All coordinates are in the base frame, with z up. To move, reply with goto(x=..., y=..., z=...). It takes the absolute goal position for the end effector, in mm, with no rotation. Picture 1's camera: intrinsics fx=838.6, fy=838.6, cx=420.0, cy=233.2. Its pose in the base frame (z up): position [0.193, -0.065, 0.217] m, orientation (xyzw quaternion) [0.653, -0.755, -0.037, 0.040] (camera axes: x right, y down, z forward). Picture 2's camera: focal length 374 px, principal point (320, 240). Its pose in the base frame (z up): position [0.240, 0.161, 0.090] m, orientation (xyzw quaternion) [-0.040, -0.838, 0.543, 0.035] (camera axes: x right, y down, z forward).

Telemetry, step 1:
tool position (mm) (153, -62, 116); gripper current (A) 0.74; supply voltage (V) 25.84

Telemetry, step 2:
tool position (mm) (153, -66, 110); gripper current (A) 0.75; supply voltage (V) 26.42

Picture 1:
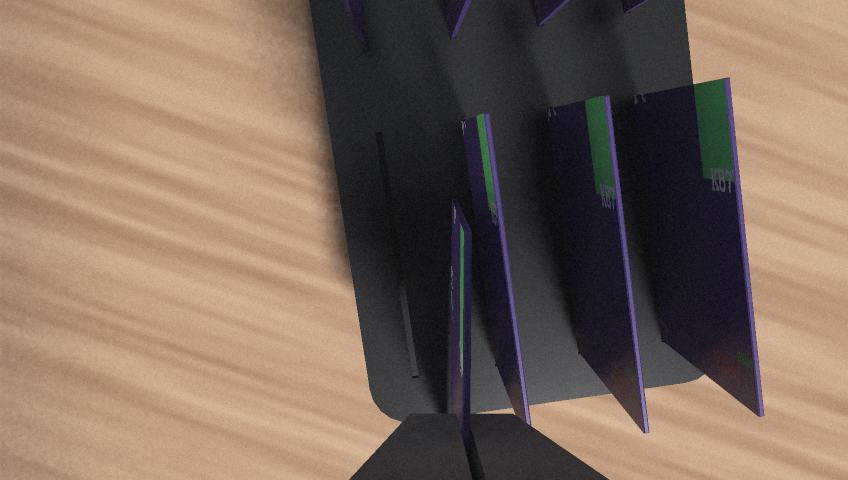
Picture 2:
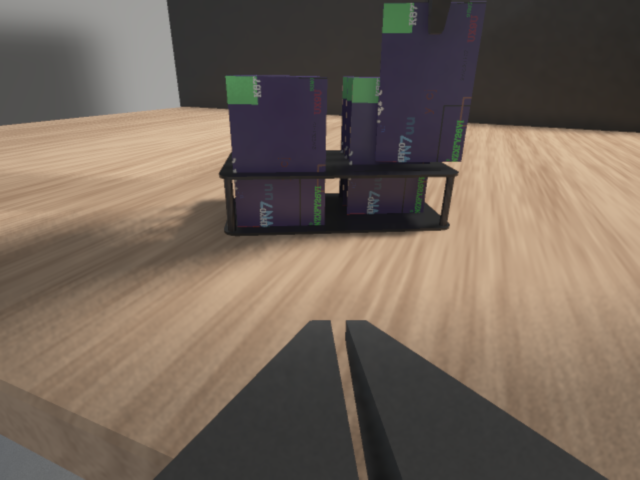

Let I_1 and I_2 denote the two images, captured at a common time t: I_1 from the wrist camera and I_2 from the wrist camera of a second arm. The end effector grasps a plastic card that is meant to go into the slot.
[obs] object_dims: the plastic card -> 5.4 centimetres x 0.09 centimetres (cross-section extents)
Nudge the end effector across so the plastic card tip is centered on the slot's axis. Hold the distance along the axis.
goto(x=169, y=-56, z=110)
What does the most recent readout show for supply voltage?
26.42 V
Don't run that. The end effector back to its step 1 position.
goto(x=153, y=-62, z=116)
